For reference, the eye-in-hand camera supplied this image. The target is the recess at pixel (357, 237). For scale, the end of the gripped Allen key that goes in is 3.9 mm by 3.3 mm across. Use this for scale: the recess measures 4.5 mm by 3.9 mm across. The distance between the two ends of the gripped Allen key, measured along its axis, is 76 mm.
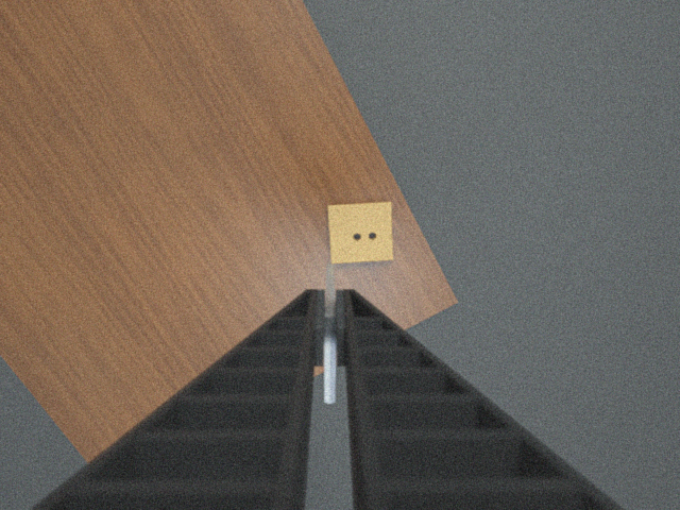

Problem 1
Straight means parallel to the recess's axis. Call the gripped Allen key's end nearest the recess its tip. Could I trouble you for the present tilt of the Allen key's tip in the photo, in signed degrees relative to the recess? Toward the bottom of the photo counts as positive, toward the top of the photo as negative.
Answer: +2°

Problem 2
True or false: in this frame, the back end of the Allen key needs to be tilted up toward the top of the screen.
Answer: False

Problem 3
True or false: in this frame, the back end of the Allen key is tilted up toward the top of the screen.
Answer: True

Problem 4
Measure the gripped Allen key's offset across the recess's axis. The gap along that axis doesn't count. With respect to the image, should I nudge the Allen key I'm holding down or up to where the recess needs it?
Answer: up

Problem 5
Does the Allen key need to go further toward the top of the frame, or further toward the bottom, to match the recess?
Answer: Further toward the top

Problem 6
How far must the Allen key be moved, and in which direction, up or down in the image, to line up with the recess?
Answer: 9 mm up

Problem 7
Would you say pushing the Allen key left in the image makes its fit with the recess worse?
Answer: Yes

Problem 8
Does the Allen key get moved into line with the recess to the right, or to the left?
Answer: right

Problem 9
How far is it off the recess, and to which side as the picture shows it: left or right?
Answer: 14 mm to the left
